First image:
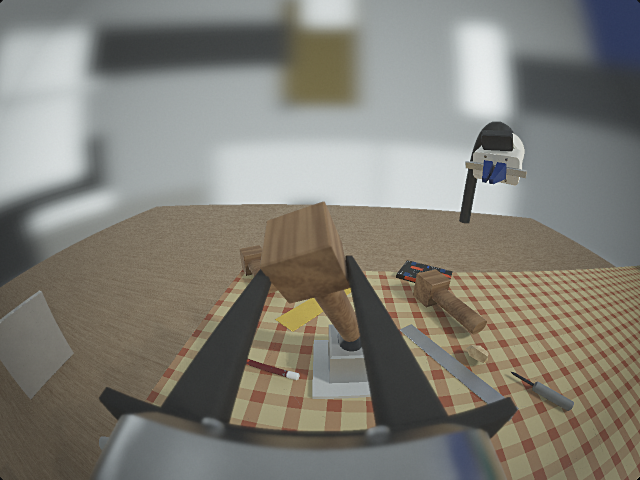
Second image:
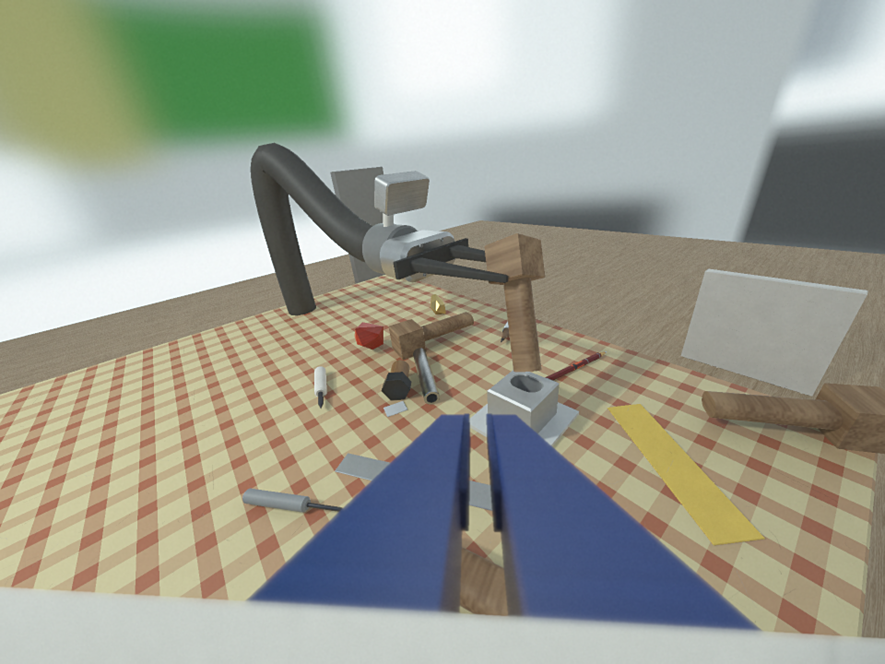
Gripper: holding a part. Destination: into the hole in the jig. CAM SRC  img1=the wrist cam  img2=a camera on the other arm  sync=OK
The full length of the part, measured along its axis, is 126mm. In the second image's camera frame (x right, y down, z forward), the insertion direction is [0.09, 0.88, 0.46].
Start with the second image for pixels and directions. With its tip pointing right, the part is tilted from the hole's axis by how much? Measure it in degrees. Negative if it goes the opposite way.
+8
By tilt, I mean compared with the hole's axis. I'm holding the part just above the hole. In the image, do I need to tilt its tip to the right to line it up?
No
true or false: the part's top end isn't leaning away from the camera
false
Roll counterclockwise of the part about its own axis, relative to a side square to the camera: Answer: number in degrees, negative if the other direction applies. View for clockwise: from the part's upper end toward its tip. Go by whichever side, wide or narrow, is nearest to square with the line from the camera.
-34
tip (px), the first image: [350, 328]
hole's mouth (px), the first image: [350, 339]
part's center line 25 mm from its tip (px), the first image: [343, 316]
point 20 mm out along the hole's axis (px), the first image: [352, 323]
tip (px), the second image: [527, 370]
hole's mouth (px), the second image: [526, 382]
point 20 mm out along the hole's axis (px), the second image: [526, 365]
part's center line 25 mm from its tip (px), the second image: [524, 344]
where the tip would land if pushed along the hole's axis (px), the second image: [526, 382]
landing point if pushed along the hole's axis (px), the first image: [349, 338]
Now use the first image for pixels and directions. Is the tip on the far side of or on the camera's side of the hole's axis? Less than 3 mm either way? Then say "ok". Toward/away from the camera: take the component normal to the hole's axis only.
ok
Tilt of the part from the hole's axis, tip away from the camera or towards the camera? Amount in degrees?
26° away
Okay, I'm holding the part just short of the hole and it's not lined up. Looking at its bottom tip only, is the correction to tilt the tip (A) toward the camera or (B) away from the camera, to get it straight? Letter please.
A
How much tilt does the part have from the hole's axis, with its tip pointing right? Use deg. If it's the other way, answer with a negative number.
+16
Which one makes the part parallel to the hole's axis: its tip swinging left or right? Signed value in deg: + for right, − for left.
-16
